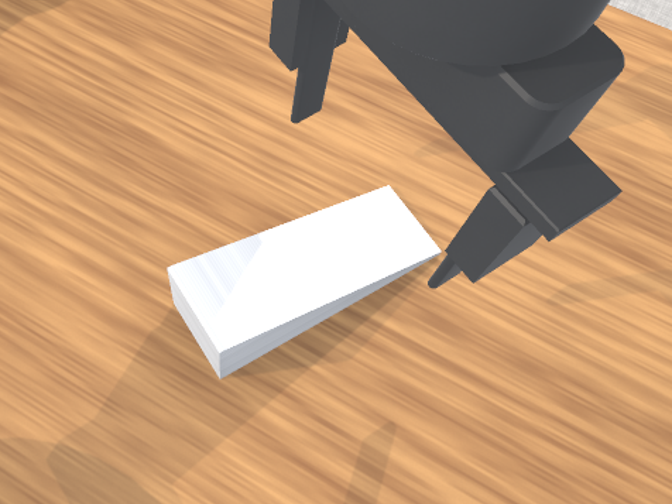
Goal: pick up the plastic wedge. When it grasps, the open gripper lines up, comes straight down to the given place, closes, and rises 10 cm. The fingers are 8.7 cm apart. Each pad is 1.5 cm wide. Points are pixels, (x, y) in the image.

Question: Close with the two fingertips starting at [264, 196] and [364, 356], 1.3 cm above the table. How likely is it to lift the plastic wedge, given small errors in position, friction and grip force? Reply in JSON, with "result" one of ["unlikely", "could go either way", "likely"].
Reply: {"result": "likely"}
